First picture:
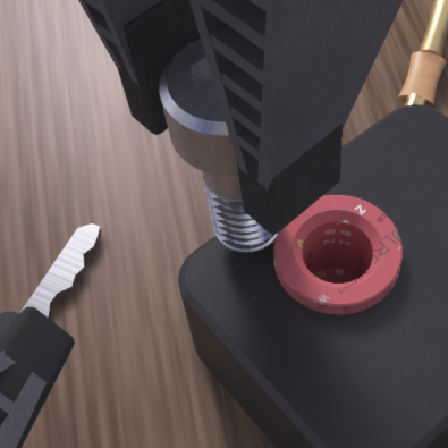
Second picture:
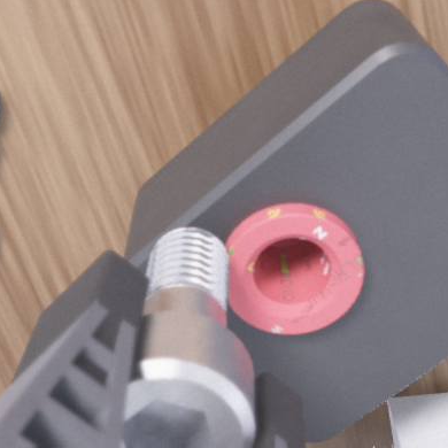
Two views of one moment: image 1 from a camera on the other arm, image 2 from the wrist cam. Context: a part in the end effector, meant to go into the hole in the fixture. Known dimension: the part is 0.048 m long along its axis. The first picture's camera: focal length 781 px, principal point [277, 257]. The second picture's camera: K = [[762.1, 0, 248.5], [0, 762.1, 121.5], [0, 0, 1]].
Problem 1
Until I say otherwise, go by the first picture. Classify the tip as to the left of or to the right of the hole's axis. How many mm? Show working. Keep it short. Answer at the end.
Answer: Tip at [247, 225], hole at [338, 247]
Gap along the axis ≈ 0.5 mm
Pushed straight in, it lands at [247, 226]
Its miss has a component of 90.7 px to the left
Scale that way ≈ 4.39 px/mm
Offset = 90.7 / 4.39 = 20.7 mm
So: Left, 20.7 mm
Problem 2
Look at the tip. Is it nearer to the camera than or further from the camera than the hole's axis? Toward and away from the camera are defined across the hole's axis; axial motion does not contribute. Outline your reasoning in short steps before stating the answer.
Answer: The first picture: tip at [247, 225], hole at [338, 247]
The second picture: tip at [190, 260], hole at [292, 277]
Let g be the gap along the axis, d the offset away from the first picture's camera, and s the offset to the right in the first picture
s ≈ -20.6 mm
In the first picture it looks 2.8 mm out along the axis: 0.51 g + 0.86 d + 0.1 s = 2.8
In the second picture it looks -6.3 mm out along the axis: 0.57 g - 0.81 d + 0.11 s = -6.3
Solving: g = 0.5 mm, d = 5.3 mm
So: Further
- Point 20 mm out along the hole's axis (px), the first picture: [343, 197]
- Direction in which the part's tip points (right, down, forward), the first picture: [0.04, 0.52, 0.85]
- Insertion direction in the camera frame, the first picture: [0.01, 0.49, 0.87]
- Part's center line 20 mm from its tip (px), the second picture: [182, 320]
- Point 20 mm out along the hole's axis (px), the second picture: [303, 341]
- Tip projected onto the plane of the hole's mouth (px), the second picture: [190, 258]
